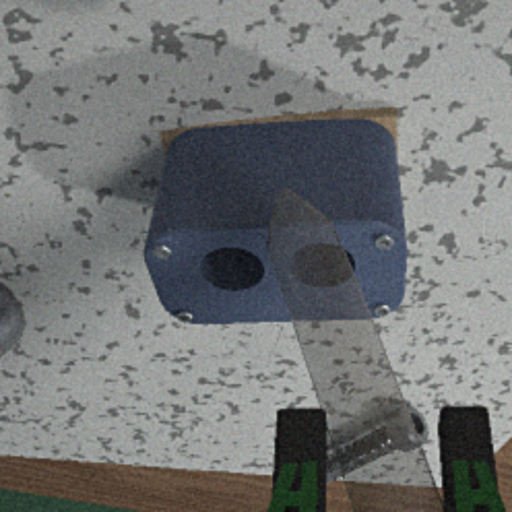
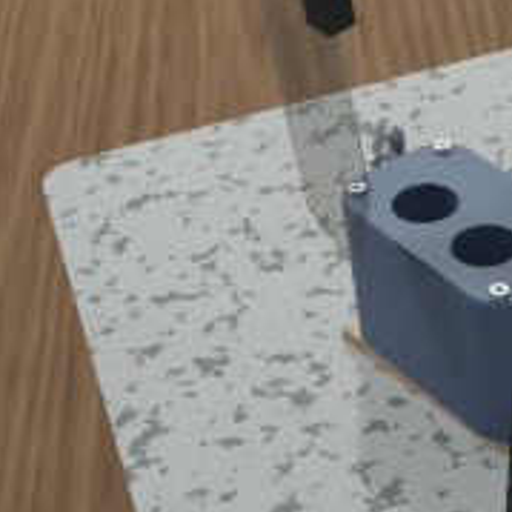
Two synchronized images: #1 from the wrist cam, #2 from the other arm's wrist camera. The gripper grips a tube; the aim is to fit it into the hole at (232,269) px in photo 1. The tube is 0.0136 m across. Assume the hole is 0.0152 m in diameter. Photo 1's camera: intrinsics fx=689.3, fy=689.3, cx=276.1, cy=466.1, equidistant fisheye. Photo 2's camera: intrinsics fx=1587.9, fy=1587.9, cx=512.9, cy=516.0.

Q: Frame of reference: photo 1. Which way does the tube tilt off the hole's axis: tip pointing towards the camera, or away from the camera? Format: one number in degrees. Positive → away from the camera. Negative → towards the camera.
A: -2.1

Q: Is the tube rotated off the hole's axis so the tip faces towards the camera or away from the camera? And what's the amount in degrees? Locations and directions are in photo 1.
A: Towards, 2.1°

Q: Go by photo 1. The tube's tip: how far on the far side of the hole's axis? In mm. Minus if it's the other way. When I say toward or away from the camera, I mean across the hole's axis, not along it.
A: -27

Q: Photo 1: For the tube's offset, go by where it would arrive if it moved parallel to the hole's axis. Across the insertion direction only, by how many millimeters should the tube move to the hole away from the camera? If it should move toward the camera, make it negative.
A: +27 mm

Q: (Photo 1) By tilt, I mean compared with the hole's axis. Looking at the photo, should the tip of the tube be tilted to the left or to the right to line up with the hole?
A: To the right.

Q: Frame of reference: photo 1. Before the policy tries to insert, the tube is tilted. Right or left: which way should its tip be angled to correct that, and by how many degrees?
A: Right, 17.5 degrees

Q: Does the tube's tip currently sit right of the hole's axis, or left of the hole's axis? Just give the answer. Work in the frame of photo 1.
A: Right

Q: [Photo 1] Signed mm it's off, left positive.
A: -10 mm

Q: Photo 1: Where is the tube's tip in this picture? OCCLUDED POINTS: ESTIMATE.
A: x=284, y=194

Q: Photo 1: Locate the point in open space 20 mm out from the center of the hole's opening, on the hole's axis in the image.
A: x=224, y=338

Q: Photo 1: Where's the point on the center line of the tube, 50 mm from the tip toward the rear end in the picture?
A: x=363, y=406

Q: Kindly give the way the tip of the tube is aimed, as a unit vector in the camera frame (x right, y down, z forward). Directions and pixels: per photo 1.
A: [-0.26, -0.89, 0.37]

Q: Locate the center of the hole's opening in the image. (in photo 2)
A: x=485, y=245

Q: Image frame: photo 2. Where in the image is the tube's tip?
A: x=350, y=253

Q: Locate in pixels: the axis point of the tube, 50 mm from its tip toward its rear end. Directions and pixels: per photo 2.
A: x=298, y=14

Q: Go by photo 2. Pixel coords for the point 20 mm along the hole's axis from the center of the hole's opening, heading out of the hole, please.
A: x=480, y=166

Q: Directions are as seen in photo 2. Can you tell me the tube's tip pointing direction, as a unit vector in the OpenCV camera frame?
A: [0.15, 0.86, 0.49]

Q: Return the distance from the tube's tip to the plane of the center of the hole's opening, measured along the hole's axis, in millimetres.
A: 2 mm

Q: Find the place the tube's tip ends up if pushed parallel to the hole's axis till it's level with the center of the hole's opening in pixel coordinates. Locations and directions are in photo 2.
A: x=351, y=262

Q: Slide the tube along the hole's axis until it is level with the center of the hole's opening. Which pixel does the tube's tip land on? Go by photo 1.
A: x=284, y=187

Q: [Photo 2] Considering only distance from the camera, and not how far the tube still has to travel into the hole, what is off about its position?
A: It is too close to the camera

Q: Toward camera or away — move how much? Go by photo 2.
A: 2 mm away from the camera.

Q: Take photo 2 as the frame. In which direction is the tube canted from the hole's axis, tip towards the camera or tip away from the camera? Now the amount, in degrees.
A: Towards, 17.0°

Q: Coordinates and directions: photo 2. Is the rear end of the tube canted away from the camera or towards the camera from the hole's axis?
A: Away
